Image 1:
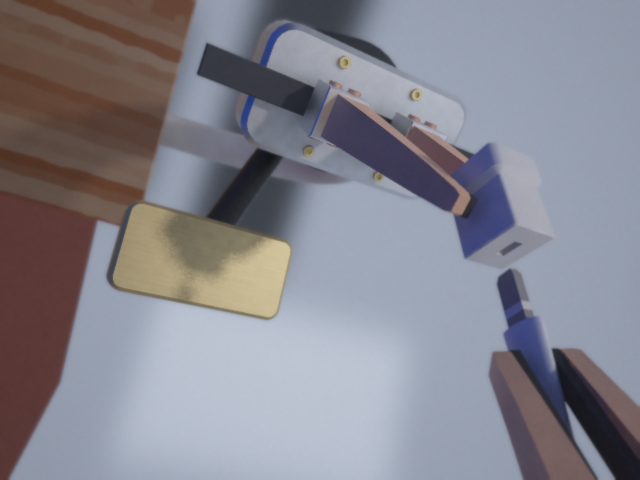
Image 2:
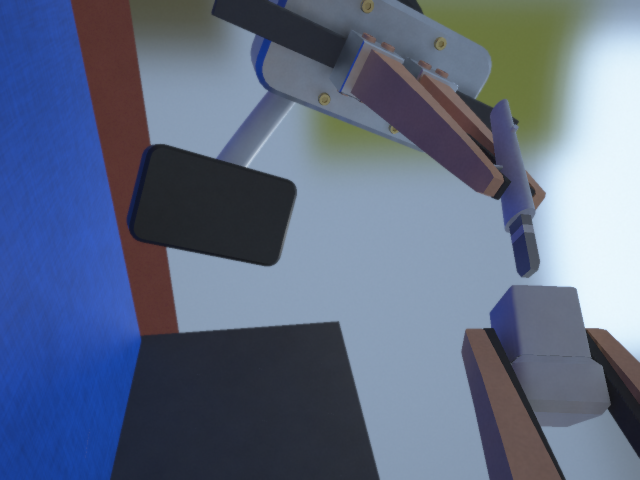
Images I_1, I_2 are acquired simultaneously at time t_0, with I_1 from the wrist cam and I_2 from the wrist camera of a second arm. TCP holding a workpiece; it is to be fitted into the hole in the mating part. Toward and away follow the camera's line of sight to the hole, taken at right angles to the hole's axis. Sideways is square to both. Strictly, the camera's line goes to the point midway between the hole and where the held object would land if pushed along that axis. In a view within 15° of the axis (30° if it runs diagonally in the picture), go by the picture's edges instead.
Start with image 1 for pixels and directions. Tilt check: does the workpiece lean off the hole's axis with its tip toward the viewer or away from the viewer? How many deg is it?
Away, 1°
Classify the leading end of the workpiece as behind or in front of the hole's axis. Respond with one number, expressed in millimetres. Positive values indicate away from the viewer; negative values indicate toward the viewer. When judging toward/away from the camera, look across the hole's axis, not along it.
1
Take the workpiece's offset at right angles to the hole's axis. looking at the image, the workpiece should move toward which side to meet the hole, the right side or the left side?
the right side
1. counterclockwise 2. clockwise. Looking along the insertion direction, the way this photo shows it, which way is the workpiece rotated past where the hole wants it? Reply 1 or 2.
1
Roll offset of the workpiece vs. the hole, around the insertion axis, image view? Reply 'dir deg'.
ccw 8
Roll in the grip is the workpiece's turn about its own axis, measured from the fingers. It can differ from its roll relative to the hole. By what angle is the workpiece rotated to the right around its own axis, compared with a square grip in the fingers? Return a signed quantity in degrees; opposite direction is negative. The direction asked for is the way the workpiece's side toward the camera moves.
21
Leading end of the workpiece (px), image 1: (506,272)
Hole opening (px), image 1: (508,249)
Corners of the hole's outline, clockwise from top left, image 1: (495,254), (514,241), (522,243), (503,256)
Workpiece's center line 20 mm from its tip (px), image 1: (531,358)
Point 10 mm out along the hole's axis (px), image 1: (520,288)
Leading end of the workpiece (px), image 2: (529,273)
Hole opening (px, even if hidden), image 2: (529,300)
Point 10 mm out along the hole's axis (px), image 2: (523,257)
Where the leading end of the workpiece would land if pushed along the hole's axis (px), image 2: (533,296)
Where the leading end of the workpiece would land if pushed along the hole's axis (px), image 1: (501,253)
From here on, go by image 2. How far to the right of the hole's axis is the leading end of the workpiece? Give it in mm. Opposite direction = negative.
1
